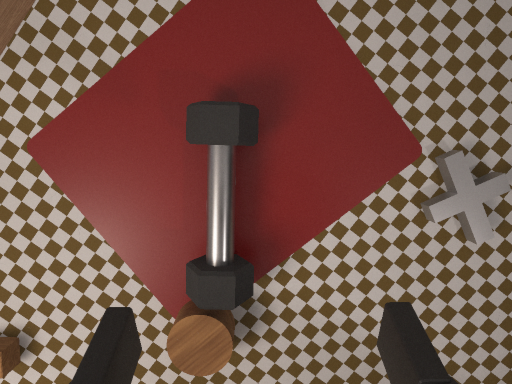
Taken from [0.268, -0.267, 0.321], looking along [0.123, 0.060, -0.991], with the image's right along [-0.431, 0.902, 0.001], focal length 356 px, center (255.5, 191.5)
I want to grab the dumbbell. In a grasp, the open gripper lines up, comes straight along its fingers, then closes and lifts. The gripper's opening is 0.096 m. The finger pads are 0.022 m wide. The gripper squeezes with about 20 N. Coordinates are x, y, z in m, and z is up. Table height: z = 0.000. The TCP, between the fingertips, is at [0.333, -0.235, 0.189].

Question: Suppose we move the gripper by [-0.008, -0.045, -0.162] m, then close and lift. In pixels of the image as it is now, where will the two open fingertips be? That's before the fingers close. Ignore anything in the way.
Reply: [155, 198] and [270, 196]

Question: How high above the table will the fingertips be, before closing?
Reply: 0.026 m

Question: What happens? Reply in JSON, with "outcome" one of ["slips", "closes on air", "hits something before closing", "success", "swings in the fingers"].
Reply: {"outcome": "success"}
